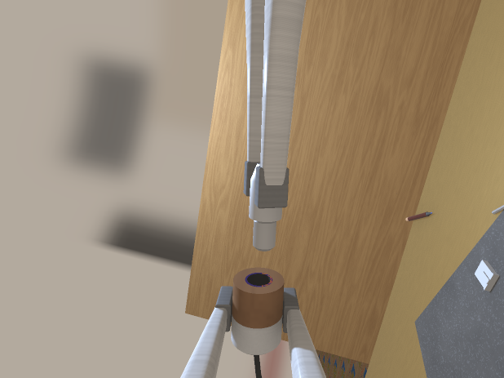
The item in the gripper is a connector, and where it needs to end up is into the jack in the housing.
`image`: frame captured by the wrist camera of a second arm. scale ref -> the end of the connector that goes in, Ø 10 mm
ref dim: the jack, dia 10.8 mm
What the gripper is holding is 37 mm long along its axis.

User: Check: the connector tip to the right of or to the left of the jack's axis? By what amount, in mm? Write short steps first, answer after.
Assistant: Leading end at [263, 247], jack at [258, 279]
Gap along the axis ≈ 16.5 mm
Pushed straight in, it lands at [262, 284]
Its miss has a component of 3.5 px to the right
Scale that way ≈ 2.22 px/mm
Offset = 3.5 / 2.22 = 1.6 mm
Final answer: 1.6 mm right
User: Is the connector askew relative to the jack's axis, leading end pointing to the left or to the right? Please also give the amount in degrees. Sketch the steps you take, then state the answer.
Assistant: Leading end at [263, 247]
10 mm back along its center line: [264, 225]
If it were straight, that would be at [264, 225]
The difference has a component of 0.1 px to the right
At about 2.28 px/mm, that's 0.1 / 2.28 = 0.0 mm
Its back end leans asin(0.0 / 10) = 0° that way
Final answer: 0°
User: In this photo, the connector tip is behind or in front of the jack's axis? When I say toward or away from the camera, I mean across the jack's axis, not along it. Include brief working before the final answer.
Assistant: Leading end at [263, 247], jack at [258, 279]
Gap along the axis ≈ 16.5 mm
Pushed straight in, it lands at [262, 284]
Its miss has a component of 4.8 px toward the viewer
Scale that way ≈ 1.16 px/mm
Offset = 4.8 / 1.16 = 4.1 mm
Final answer: in front
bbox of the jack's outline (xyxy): [247, 273, 270, 285]
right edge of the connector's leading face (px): [271, 248]
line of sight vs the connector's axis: 67°
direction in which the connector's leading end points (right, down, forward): [-0.05, 1.00, 0.06]
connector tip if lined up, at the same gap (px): [260, 244]
